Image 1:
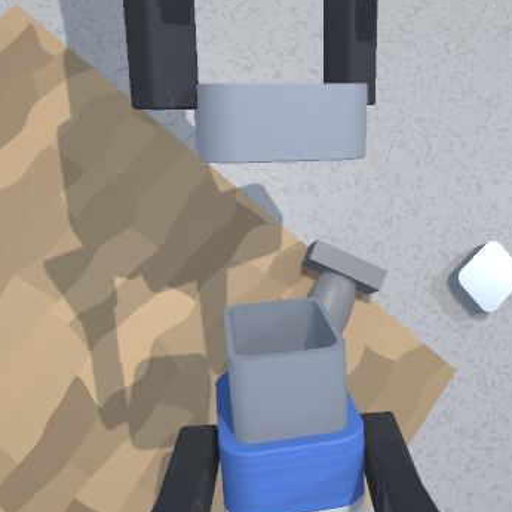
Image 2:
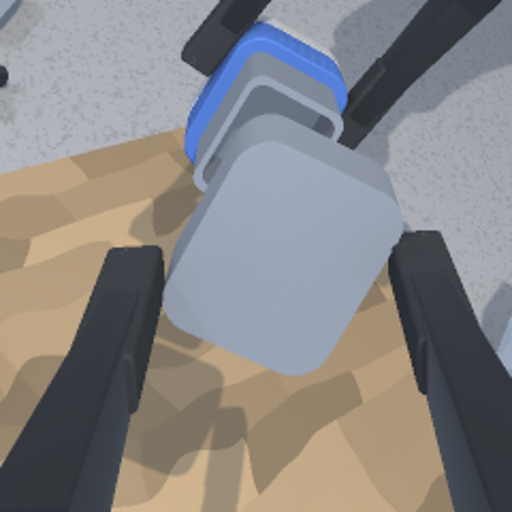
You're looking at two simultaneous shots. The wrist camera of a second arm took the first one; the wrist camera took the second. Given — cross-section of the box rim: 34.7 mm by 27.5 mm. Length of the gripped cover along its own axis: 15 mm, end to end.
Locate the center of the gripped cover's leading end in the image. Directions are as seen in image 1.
(274, 152)

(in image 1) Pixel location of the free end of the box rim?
(279, 325)

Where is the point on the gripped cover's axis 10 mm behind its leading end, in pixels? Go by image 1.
(273, 106)

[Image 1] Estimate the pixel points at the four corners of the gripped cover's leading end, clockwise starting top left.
(195, 146), (324, 143), (375, 159), (202, 164)

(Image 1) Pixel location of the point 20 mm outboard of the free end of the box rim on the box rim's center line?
(275, 249)

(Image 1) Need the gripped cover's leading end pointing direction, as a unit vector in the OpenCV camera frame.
[0.01, 0.97, 0.26]

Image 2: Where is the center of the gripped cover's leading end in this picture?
(281, 224)

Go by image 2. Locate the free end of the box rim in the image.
(268, 152)

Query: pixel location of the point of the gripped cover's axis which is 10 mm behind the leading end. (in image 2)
(282, 249)

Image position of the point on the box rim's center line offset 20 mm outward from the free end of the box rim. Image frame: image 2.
(271, 186)

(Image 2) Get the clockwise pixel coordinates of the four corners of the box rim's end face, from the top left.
(255, 69), (349, 120), (280, 230), (187, 183)

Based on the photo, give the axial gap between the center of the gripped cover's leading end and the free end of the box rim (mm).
44.1

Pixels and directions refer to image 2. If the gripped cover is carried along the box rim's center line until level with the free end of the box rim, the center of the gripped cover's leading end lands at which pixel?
(273, 139)

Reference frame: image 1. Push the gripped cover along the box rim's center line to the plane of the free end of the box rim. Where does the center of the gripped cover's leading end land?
(284, 330)

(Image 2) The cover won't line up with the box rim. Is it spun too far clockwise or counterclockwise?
It's spun 2.2° too far counterclockwise.

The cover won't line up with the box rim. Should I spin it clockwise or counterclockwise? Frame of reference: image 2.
Spin it 2.2° clockwise.

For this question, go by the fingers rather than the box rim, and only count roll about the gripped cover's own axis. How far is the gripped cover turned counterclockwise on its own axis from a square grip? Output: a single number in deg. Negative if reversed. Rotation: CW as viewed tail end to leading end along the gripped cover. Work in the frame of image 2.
-30.4

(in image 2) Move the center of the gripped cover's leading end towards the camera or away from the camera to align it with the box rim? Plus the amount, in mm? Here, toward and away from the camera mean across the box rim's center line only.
3.2 mm away

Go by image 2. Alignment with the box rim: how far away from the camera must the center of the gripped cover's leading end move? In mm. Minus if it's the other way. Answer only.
3.2
